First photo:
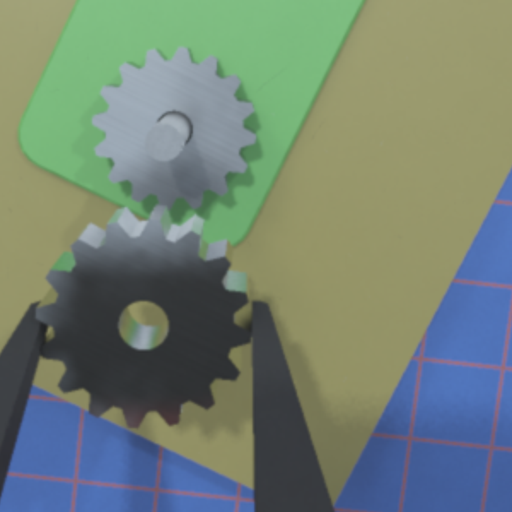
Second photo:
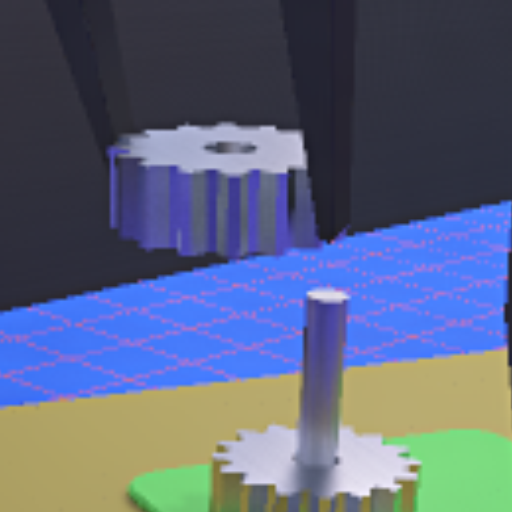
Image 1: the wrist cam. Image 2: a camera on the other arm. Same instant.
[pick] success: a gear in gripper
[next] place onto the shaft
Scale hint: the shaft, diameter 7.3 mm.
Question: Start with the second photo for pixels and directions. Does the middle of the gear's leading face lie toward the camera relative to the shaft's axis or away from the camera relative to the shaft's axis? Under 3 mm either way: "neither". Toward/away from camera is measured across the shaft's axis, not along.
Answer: toward
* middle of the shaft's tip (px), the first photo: (163, 142)
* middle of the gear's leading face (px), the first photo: (151, 304)
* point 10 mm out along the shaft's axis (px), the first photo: (159, 147)
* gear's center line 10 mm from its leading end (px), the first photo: (145, 321)
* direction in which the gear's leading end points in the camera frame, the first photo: [0.01, -0.15, 0.99]
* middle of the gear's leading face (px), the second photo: (228, 226)
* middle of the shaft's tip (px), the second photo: (327, 295)
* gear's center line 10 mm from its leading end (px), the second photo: (230, 163)
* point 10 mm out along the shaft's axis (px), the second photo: (331, 238)
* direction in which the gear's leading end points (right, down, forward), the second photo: [-0.03, 0.94, 0.34]
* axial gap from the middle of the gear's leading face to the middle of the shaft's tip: 16.1 mm
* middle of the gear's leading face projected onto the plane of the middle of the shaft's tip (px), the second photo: (224, 326)
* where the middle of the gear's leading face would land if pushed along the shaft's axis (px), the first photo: (158, 283)
